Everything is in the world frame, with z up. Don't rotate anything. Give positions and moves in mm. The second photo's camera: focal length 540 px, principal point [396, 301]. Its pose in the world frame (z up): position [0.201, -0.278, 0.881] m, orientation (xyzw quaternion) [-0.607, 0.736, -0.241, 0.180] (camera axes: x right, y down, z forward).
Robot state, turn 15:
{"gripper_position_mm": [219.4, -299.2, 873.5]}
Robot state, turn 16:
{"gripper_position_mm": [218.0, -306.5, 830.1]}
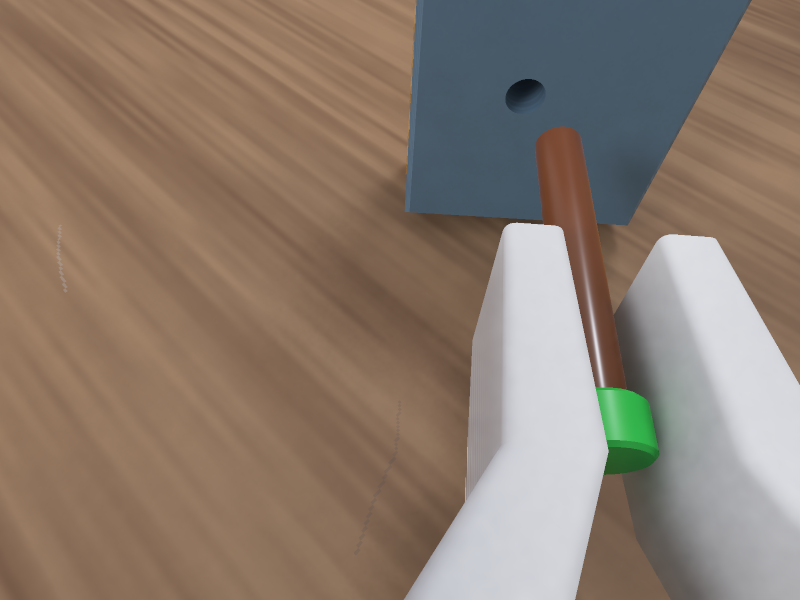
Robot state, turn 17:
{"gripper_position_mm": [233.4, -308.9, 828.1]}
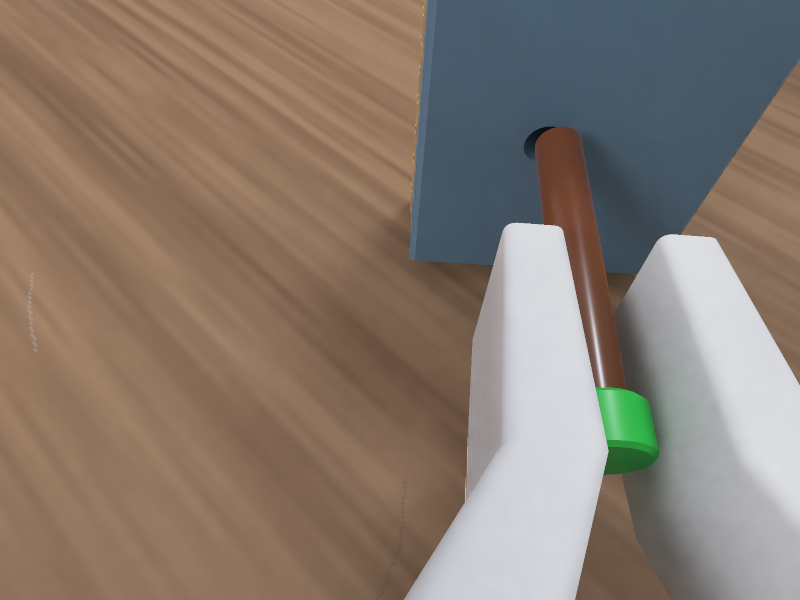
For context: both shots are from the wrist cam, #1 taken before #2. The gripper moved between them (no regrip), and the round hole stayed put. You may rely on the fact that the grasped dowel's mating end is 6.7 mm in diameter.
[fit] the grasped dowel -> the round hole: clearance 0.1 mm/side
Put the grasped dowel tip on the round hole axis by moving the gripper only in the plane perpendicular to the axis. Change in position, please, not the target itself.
[0.1, 0.5, -3.1]
